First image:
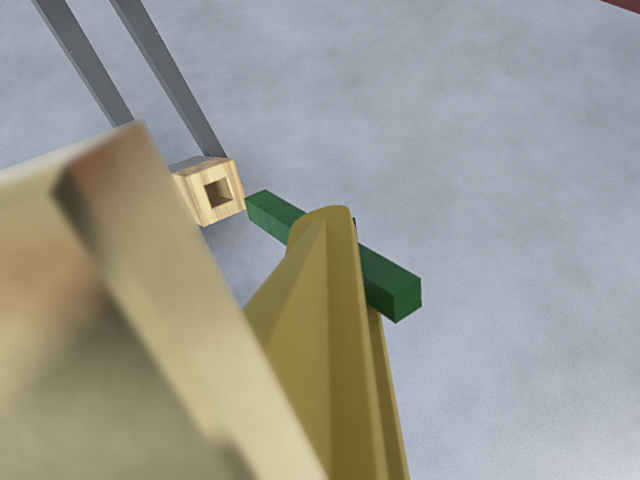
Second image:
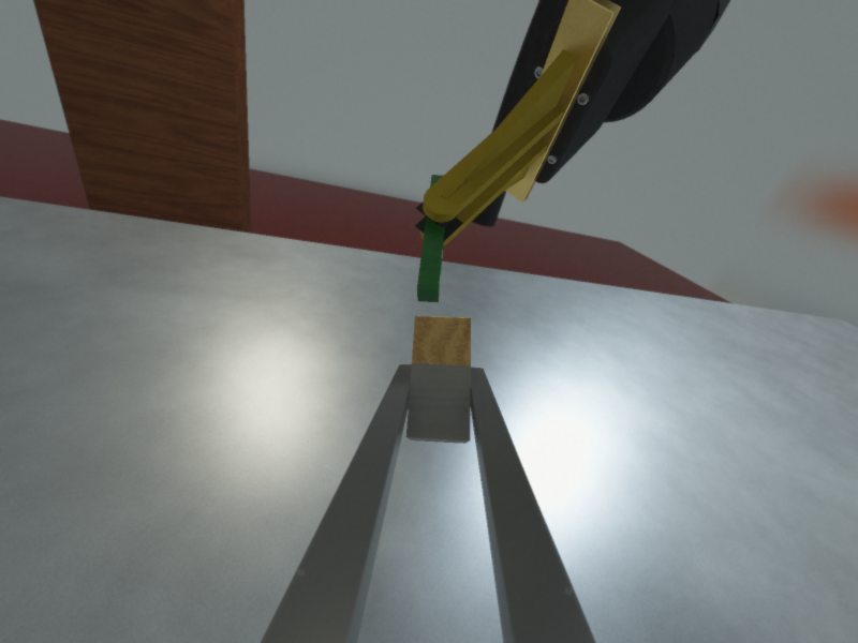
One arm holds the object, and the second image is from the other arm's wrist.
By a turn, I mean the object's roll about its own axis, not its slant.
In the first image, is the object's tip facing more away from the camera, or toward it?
away
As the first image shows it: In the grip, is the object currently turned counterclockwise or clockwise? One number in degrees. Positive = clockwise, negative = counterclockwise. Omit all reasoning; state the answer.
6.0
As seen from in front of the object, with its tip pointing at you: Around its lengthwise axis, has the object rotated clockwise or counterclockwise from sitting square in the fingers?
counterclockwise
